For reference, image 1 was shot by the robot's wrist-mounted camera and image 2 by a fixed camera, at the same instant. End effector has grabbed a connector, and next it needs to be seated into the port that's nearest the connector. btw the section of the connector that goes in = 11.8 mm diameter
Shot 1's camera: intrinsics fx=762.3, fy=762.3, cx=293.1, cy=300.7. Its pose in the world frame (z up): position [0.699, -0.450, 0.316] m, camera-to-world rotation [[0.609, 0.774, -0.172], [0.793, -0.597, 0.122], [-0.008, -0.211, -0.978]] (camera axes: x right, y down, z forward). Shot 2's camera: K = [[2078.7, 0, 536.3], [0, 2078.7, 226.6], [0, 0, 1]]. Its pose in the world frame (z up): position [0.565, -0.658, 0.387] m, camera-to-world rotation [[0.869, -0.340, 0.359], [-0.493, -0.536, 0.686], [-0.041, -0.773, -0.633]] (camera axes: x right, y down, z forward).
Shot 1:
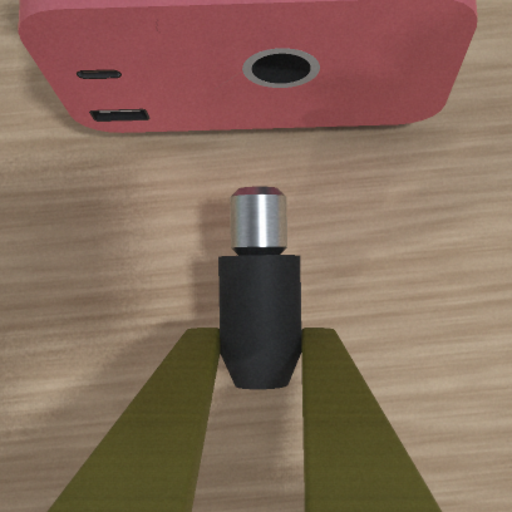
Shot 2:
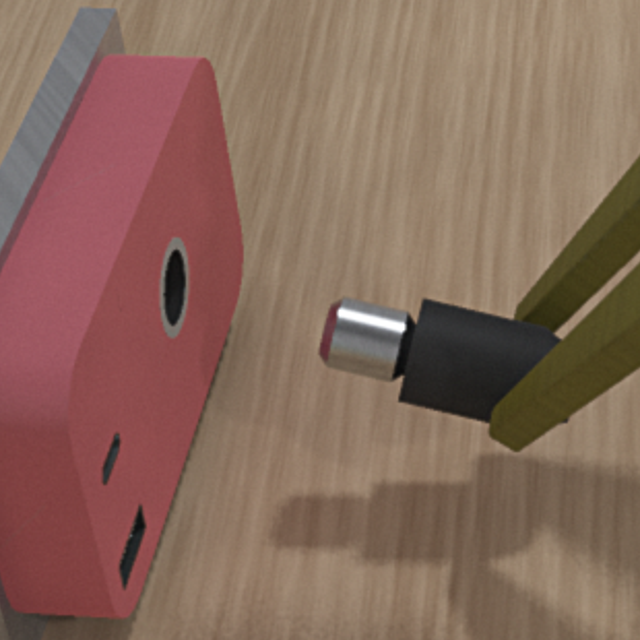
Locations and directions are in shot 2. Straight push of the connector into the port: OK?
Not yet. Swing the connector's tail end 11 degrees up in the image and 9 degrees closer to the camera, pivoting on its tip. Shift the connector 6 mm up in the image and 2 mm farther from the camera. Then slide it straight in.
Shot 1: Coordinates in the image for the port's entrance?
(281, 68)
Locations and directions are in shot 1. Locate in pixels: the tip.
(258, 188)
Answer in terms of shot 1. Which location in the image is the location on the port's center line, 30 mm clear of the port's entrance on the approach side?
(284, 203)
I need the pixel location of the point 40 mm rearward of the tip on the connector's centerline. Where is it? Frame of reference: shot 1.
(261, 380)
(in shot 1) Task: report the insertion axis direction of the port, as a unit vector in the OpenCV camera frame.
[-0.03, -0.98, 0.21]
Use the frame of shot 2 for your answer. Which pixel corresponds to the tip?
(324, 329)
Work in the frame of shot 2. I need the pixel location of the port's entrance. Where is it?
(174, 287)
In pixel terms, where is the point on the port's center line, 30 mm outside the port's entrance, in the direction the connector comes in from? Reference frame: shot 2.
(356, 295)
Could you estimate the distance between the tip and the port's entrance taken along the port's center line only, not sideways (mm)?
26 mm
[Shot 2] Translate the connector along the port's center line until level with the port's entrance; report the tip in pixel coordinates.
(168, 322)
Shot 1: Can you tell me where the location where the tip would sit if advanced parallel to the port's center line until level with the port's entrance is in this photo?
(256, 75)
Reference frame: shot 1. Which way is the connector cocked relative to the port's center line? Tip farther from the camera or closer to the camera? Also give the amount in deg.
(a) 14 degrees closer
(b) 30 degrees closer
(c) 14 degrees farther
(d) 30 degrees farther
a
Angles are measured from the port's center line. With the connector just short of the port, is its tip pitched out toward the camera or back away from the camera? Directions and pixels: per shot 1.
Out toward the camera
